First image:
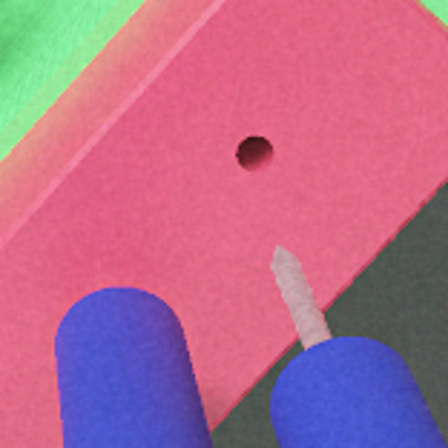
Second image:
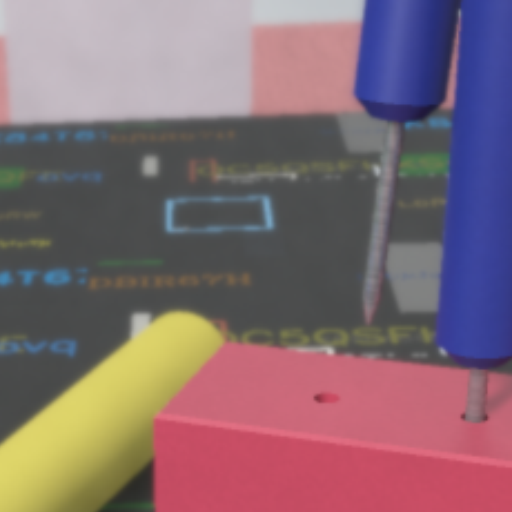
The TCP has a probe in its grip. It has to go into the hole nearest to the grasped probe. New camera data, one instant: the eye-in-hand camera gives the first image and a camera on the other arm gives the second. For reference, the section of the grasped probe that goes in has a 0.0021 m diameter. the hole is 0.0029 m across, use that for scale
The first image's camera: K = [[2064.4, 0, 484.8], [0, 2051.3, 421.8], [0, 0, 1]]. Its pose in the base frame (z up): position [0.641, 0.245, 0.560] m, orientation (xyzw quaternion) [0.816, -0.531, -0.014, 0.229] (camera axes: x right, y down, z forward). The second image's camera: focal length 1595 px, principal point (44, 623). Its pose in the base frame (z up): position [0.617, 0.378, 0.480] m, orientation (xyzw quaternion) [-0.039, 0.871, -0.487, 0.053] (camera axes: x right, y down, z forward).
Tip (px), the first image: (277, 247)
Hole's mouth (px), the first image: (255, 153)
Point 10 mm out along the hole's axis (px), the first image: (271, 191)
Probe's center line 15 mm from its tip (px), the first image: (316, 338)
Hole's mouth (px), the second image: (326, 398)
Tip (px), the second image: (368, 324)
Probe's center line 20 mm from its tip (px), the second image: (393, 137)
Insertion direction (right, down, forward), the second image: [0.05, 0.85, 0.52]
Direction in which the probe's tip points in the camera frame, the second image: [-0.04, 0.89, 0.45]
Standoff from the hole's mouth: 7.6 mm
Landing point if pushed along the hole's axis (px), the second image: (364, 388)
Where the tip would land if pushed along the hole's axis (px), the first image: (264, 216)
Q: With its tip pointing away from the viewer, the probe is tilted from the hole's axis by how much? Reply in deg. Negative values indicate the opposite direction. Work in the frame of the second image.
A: -5.5
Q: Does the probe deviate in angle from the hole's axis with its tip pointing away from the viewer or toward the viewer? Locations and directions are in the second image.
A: Toward
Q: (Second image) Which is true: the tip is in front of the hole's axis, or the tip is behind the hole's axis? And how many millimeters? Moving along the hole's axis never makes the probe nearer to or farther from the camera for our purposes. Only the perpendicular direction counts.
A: Behind, 3.0 mm
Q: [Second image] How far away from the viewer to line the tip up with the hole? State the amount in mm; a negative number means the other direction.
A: -3.0
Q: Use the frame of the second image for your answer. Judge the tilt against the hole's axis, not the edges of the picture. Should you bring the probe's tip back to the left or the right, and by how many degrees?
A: The right, 4.6°
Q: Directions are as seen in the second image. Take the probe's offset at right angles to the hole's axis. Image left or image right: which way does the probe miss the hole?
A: Image right
